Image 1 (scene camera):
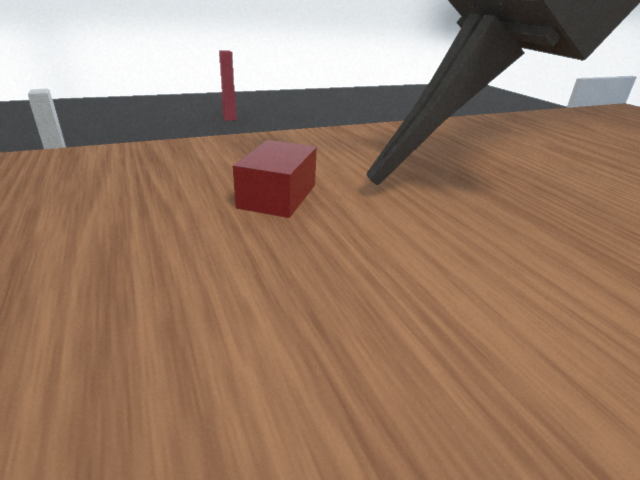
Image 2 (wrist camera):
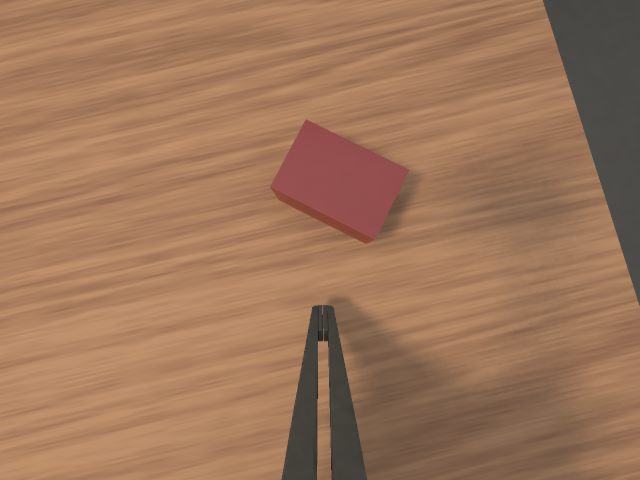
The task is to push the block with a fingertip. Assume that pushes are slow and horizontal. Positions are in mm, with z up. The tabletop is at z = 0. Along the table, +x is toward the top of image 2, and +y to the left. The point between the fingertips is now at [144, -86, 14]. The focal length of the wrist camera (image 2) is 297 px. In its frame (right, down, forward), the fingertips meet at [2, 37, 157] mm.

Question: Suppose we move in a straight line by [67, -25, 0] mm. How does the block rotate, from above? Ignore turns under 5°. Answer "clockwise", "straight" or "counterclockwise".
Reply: counterclockwise

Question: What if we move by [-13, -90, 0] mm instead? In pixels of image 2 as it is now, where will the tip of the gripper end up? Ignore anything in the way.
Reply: [494, 336]

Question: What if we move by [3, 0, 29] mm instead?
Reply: [322, 313]

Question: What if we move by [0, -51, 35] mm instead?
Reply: [446, 323]
